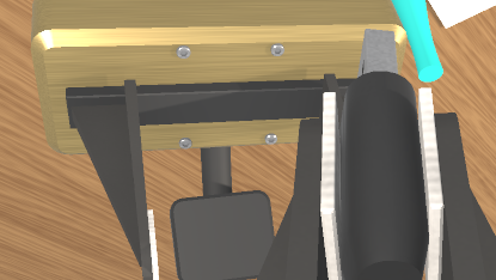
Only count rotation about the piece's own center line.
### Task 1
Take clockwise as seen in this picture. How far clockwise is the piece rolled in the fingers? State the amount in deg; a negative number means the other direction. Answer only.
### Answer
10
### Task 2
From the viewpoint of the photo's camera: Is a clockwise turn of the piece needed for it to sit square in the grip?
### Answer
no
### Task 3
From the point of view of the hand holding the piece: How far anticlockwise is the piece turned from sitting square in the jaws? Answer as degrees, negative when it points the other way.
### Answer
-10
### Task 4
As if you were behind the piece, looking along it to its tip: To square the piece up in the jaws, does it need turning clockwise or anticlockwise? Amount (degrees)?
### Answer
anticlockwise, 10 degrees
